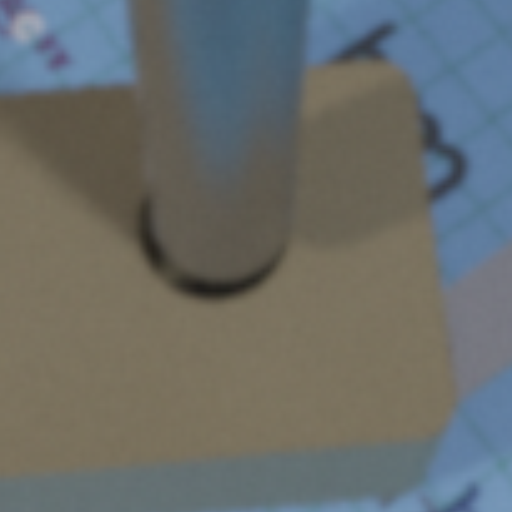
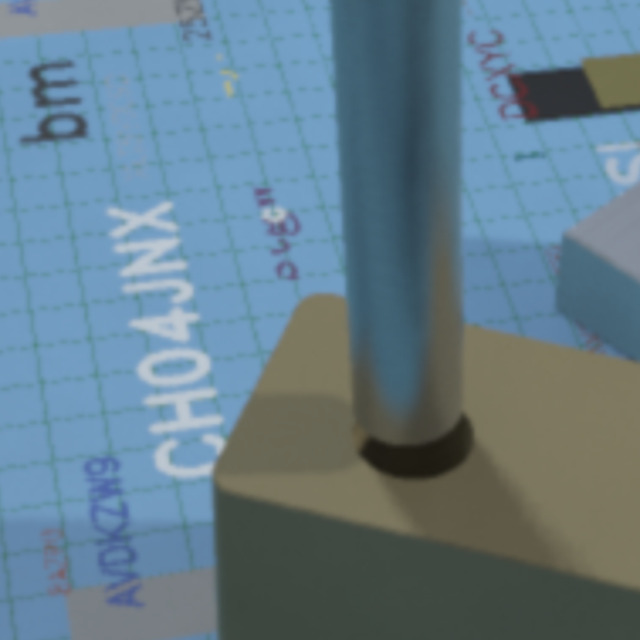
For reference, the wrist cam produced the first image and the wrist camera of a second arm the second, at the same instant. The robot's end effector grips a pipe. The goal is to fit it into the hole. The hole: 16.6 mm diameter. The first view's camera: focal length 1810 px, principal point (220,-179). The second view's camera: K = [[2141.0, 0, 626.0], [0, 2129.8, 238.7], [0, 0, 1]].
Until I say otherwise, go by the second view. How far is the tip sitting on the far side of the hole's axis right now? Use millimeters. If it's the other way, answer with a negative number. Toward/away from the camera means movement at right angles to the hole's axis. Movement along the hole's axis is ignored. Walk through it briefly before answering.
The second view: tip at (407,403), hole at (413,435)
The first view: tip at (222,212), hole at (213,224)
Let g be the gap along the axis, d the offset away from the second view's camera, and s the offset to the right in the second view
s ≈ -1.0 mm
In the second view it looks 4.3 mm out along the axis: 0.69 g + 0.72 d = 4.3
In the first view it looks 1.1 mm out along the axis: 0.25 g - 0.95 d - 0.16 s = 1.1
Solving: g = 5.7 mm, d = 0.5 mm
=> +0.5
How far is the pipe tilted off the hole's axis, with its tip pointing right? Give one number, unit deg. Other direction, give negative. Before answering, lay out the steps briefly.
Tip at (407,403)
50 mm back along its center line: (399,119)
If it were straight, that would be at (422,108)
The difference has a component of 22.3 px left
At about 8.46 px/mm, that's 22.3 / 8.46 = 2.6 mm
Its top leans asin(2.6 / 50) = 3° that way, so its tip points right
=> +3
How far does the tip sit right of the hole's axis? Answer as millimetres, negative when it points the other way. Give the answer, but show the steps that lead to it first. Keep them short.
Tip at (407,403), hole at (413,435)
Gap along the axis ≈ 5.6 mm
Pushed straight in, it lands at (406,432)
Its miss has a component of 7.4 px left
Scale that way ≈ 7.39 px/mm
Offset = 7.4 / 7.39 = 1.0 mm
=> -1.0
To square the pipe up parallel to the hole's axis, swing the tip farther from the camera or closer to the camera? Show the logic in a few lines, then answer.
If it were straight, the pipe would be seen about 45° from end-on
It's seen about 42° from end-on
Its top leans 45 - 42 = 3° closer to the camera, so its tip points farther from the camera
=> closer
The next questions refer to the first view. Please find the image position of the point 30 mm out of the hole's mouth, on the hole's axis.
(199,143)
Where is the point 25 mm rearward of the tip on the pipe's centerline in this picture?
(220,127)
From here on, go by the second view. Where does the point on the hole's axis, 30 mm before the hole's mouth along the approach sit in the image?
(422,271)
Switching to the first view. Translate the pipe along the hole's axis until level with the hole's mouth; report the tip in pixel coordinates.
(224,225)
